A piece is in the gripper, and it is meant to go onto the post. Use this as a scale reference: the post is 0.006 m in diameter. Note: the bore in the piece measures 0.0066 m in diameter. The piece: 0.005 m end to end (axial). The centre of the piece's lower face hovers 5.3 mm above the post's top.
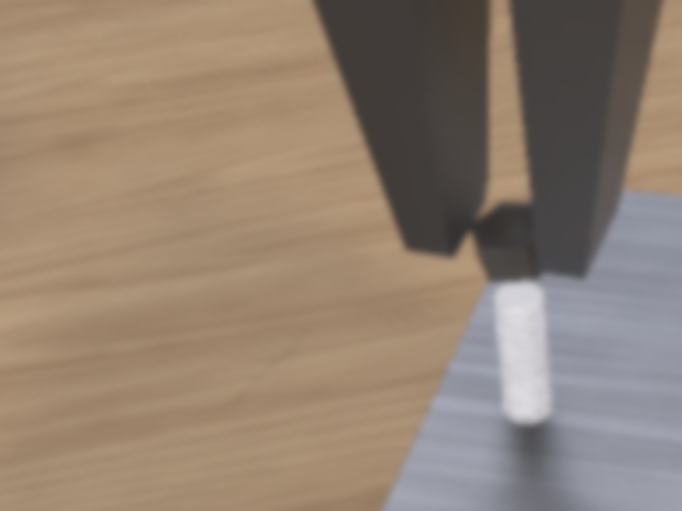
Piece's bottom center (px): (522, 259)
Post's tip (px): (518, 294)
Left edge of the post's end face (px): (494, 296)
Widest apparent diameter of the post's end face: 48 px
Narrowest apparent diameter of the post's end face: 29 px
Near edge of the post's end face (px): (519, 309)
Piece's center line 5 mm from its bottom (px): (513, 224)
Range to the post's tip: 24.6 cm
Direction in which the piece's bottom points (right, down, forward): [0.23, 0.83, 0.51]
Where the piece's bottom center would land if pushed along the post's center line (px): (525, 295)
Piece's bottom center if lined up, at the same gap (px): (515, 259)
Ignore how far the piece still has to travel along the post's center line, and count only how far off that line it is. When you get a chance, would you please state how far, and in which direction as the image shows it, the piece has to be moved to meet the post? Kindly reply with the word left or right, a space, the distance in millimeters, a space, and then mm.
left 0.8 mm
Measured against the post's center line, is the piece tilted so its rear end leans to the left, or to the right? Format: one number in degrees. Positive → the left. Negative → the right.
8.0
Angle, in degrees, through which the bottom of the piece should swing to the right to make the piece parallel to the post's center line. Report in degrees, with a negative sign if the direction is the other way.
-8.0
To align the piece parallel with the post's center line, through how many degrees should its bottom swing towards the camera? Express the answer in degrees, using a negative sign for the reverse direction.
-1.7
